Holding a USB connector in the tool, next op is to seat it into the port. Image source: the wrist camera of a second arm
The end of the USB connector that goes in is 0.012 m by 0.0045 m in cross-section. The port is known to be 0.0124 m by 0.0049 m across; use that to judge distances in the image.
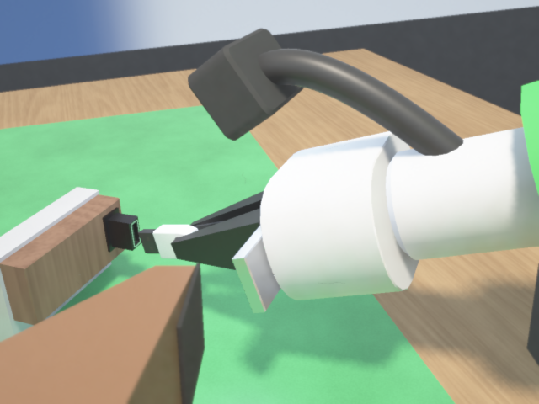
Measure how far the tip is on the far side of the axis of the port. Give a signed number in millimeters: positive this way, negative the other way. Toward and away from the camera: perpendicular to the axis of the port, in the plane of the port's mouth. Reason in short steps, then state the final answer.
Tip at (144, 241), port at (135, 233)
Gap along the axis ≈ 5.8 mm
Pushed straight in, it lands at (134, 239)
Its miss has a component of 0.3 px to the near side
Scale that way ≈ 1.04 px/mm
Offset = 0.3 / 1.04 = 0.3 mm
Answer: -0.3

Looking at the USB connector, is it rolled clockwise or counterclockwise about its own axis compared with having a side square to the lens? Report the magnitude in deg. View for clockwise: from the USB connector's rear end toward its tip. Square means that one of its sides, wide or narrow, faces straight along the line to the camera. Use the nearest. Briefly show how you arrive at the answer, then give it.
Across its tip, its midline runs from (140, 230) to (147, 251)
Square to the camera, that would run from (144, 229) to (143, 253)
So it's rolled about 28° counterclockwise
Answer: 28 degrees counterclockwise

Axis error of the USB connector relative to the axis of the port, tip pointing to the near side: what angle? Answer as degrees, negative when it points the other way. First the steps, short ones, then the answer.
Tip at (144, 241)
10 mm back along its center line: (159, 241)
If it were straight, that would be at (161, 244)
The difference has a component of 2.2 px to the near side
At about 0.99 px/mm, that's 2.2 / 0.99 = 2.2 mm
Its rear end leans asin(2.2 / 10) = 13° that way, so its tip points to the far side
Answer: -13

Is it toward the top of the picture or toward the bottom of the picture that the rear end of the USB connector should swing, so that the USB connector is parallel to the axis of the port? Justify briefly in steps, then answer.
Tip at (144, 241)
10 mm back along its center line: (159, 241)
If it were straight, that would be at (161, 244)
The difference has a component of 2.4 px toward the top of the picture
At about 2.0 px/mm, that's 2.4 / 2.0 = 1.2 mm
Its rear end leans asin(1.2 / 10) = 7° that way, so its tip points toward the bottom of the picture
Answer: Down
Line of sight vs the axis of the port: 58 degrees
